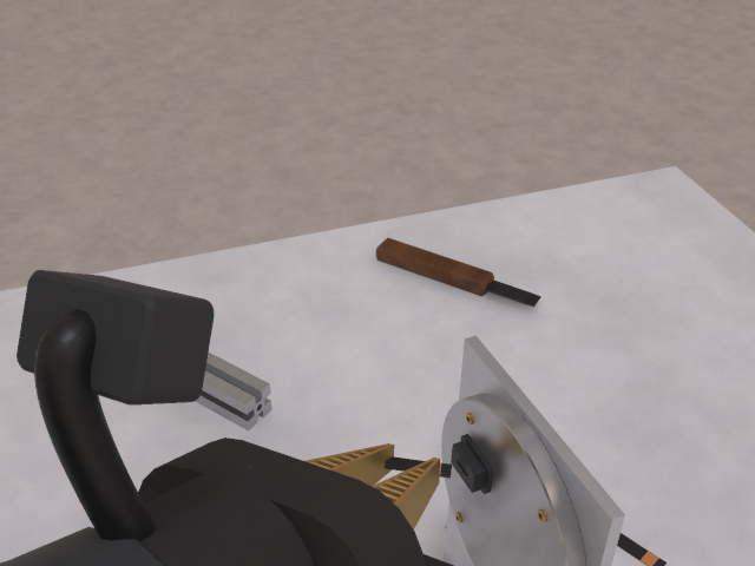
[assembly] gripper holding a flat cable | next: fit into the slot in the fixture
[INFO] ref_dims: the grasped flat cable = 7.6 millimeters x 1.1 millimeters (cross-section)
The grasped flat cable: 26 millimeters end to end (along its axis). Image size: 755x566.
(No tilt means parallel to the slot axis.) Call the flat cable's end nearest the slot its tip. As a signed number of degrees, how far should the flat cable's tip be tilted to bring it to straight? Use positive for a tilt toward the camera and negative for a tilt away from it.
-20°
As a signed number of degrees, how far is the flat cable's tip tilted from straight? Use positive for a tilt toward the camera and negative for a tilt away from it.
+20°
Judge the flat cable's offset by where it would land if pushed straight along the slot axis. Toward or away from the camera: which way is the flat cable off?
Away from the camera
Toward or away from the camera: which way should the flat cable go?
Toward the camera
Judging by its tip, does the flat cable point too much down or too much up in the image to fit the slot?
down
